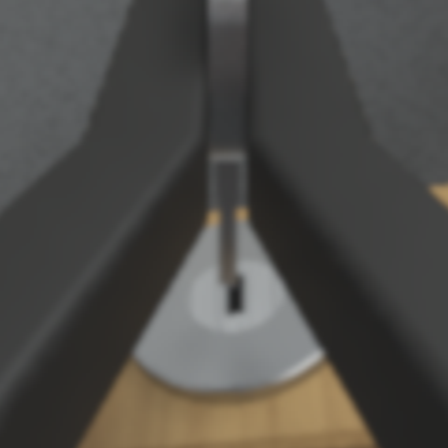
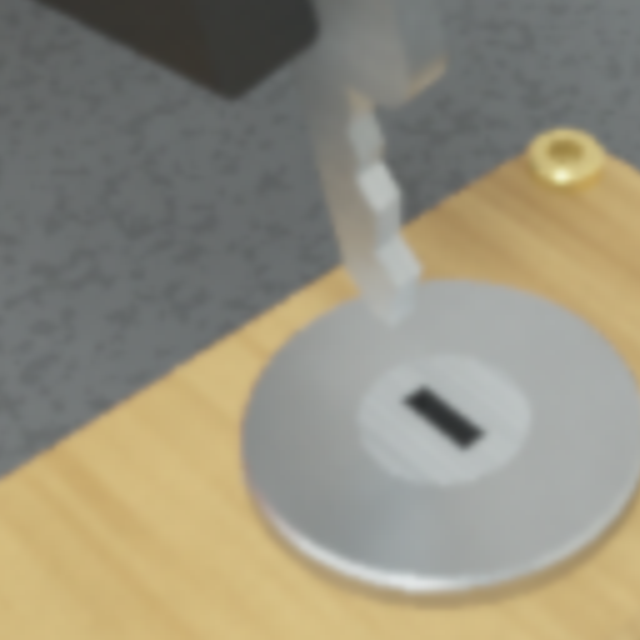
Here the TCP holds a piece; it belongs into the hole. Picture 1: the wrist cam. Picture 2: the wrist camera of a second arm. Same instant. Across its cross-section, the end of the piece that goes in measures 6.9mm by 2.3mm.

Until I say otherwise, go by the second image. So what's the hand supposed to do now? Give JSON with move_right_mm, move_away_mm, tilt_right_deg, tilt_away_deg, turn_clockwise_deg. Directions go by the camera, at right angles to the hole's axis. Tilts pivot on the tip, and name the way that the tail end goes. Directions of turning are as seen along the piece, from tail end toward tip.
{"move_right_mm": 3.3, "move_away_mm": -3.7, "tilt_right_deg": 9, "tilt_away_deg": 3, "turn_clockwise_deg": 0}
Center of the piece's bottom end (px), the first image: (227, 279)
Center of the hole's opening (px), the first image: (235, 294)
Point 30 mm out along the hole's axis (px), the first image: (198, 106)
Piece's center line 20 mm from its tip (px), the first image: (227, 152)
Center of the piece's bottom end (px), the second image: (395, 311)
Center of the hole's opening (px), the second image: (443, 417)
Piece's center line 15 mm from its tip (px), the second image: (356, 164)
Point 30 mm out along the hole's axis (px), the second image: (432, 97)
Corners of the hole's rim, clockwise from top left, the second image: (399, 401), (424, 383), (489, 434), (463, 452)
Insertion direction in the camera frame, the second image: [0.02, 0.87, 0.49]
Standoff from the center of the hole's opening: 7.4 mm
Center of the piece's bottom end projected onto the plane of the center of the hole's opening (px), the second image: (398, 383)
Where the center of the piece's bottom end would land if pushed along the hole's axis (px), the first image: (236, 322)
